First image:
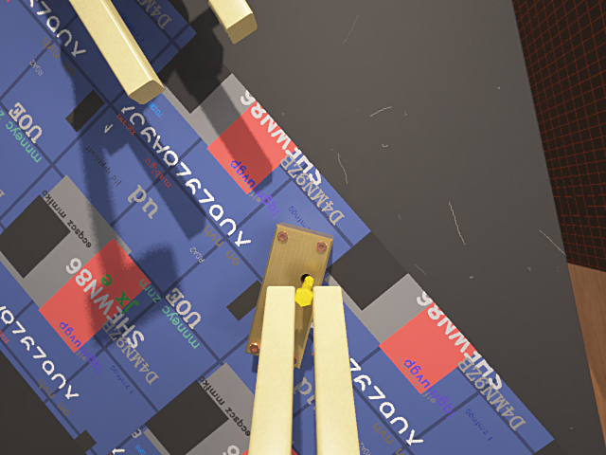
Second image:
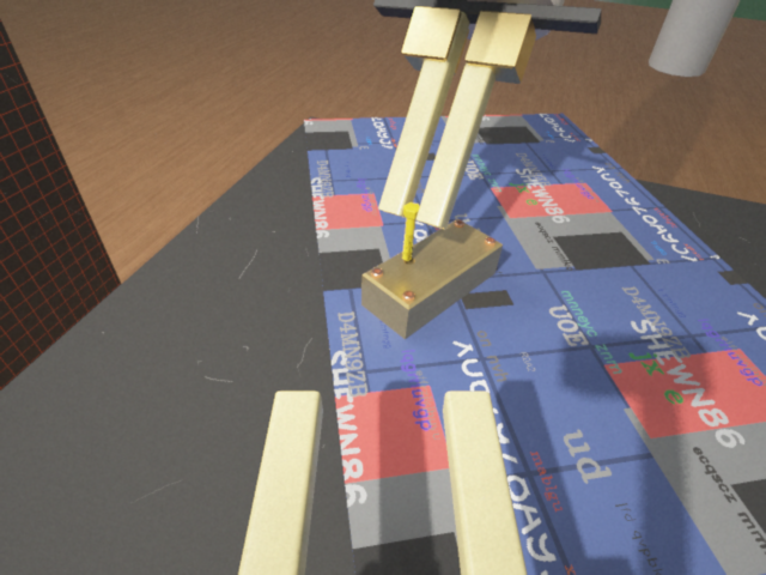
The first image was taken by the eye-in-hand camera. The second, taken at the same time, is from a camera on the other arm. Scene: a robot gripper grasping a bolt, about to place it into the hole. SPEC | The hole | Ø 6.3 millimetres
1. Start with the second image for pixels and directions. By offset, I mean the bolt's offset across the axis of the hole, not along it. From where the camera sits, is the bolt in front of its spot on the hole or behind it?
behind
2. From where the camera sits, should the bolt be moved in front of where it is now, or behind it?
in front
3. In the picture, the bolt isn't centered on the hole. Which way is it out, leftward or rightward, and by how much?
Leftward, 1.4 mm
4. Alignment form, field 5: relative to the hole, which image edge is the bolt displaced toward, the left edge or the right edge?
Left edge
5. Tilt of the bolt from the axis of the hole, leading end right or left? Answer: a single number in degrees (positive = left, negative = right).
0
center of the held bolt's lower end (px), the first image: (309, 280)
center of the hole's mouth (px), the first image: (306, 279)
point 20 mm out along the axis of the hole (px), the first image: (302, 289)
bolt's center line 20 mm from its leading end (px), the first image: (305, 290)
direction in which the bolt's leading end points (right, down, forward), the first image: [0.10, -0.05, 0.99]
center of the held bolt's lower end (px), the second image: (407, 257)
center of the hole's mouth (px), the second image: (409, 260)
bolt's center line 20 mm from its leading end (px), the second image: (410, 226)
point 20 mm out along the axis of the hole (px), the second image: (412, 230)
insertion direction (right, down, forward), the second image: [-0.05, 0.73, 0.68]
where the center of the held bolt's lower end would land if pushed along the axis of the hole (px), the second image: (406, 259)
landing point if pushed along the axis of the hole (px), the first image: (309, 280)
